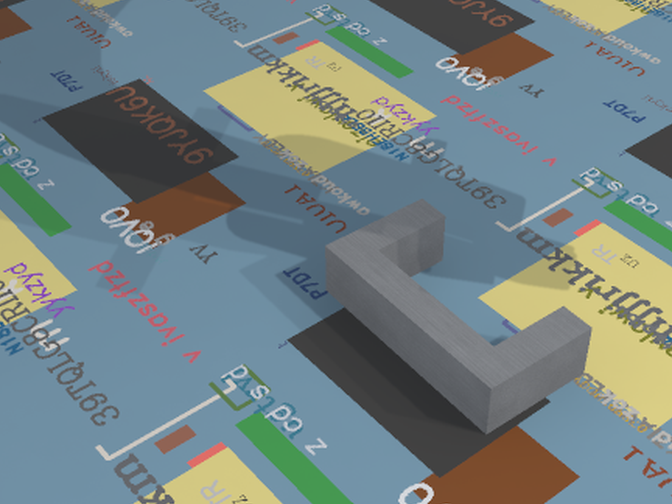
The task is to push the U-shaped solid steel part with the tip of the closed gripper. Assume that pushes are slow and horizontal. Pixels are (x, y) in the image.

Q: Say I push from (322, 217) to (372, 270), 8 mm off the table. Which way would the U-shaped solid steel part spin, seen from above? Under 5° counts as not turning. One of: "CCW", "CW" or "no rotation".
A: no rotation
